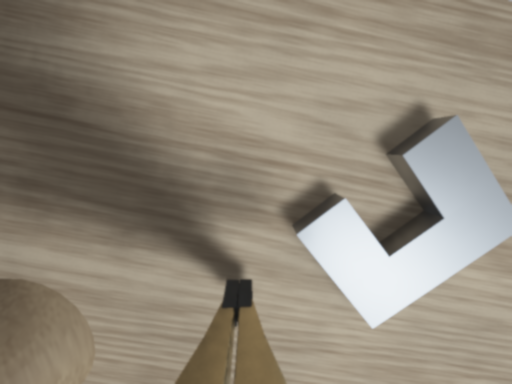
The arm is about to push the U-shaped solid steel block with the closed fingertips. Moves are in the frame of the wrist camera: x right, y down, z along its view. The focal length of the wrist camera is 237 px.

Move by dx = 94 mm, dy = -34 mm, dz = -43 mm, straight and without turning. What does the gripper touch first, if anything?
Nothing

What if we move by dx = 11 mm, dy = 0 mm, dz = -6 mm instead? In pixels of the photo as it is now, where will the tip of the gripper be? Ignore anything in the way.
(259, 292)

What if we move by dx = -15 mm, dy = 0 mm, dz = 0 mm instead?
(211, 287)

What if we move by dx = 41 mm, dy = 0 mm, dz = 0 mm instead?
(316, 287)
